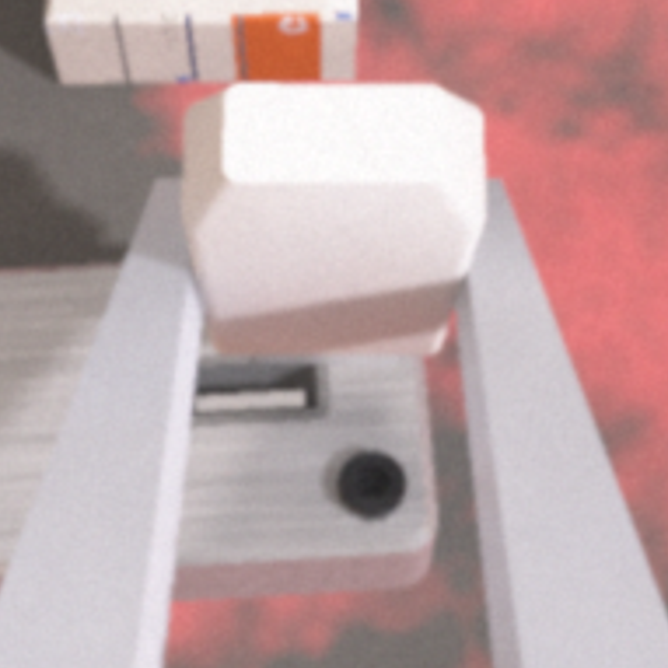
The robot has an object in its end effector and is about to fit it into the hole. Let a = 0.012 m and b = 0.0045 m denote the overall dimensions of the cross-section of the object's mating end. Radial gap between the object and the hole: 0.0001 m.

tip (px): (324, 338)
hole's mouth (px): (248, 388)
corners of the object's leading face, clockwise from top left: (252, 312), (395, 312), (396, 365), (252, 364)
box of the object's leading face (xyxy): [252, 312, 396, 365]
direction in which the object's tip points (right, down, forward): [-0.01, 0.26, 0.97]
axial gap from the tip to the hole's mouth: 0.0092 m
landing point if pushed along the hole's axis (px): (324, 378)
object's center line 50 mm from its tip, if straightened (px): (320, 15)

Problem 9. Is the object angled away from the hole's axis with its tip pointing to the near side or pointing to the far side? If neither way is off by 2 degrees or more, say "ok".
far side

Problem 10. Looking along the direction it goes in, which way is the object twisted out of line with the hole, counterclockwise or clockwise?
It's twisted 3° clockwise out of line.

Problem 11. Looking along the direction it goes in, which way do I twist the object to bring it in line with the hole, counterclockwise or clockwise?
Twist it 3° counterclockwise.

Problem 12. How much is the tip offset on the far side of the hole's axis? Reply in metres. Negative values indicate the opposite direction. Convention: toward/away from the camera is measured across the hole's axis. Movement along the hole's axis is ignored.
0.0005
